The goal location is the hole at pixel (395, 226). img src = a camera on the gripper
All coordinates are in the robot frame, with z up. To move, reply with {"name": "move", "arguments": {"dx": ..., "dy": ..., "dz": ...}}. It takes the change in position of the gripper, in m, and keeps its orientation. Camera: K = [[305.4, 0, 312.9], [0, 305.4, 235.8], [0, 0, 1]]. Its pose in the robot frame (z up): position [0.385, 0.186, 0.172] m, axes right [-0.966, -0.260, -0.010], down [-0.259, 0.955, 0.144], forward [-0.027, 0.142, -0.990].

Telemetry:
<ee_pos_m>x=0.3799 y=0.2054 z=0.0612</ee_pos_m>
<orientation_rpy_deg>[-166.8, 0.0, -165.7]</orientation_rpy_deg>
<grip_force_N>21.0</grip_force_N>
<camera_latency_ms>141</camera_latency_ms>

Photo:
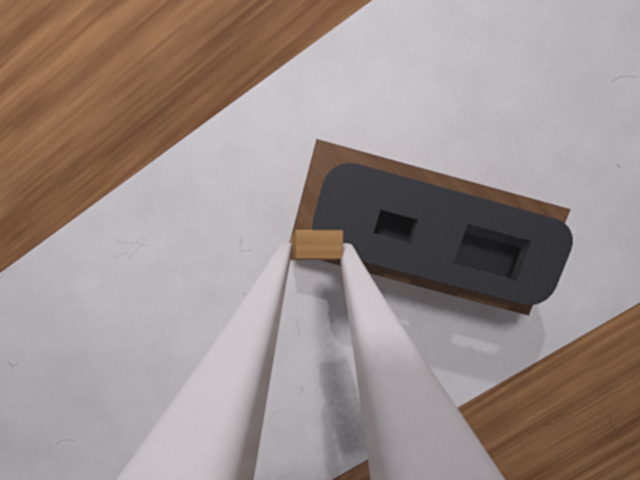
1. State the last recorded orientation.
[-166.8, 0.0, -165.7]
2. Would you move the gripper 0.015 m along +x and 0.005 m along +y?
{"name": "move", "arguments": {"dx": 0.0150, "dy": 0.0050, "dz": 0.0000}}
